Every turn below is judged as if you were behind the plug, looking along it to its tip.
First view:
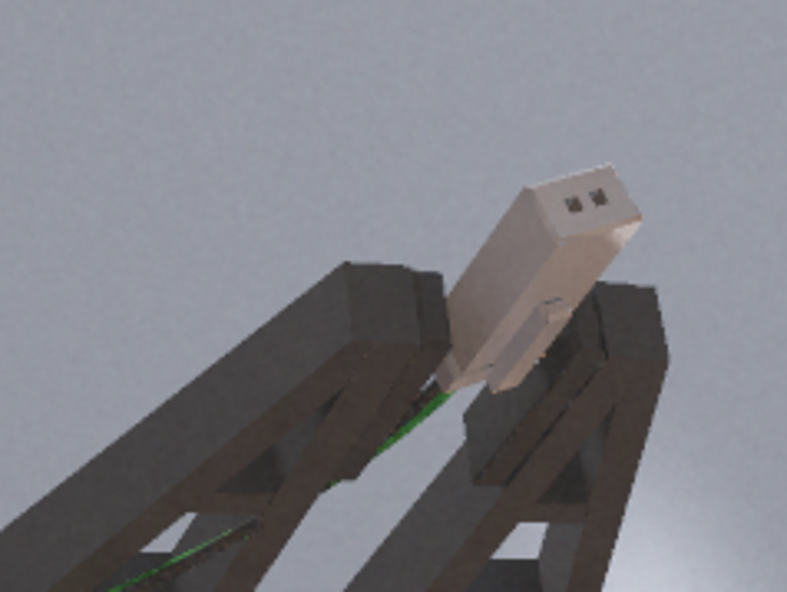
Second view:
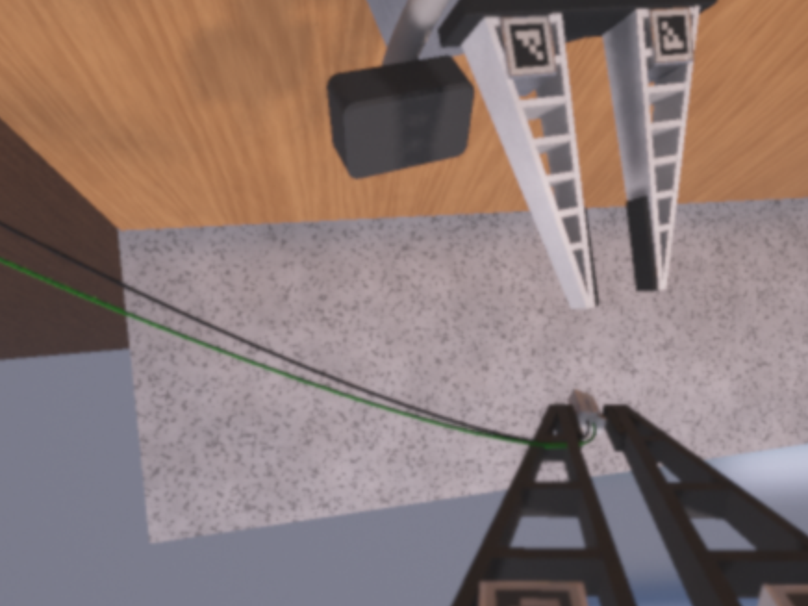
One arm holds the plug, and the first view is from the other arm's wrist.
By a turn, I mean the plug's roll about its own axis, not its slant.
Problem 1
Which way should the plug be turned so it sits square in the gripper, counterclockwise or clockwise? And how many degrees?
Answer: 22° counterclockwise

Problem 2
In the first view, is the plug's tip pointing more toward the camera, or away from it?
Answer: toward

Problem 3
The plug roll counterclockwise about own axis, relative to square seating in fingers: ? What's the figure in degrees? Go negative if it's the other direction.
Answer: -22
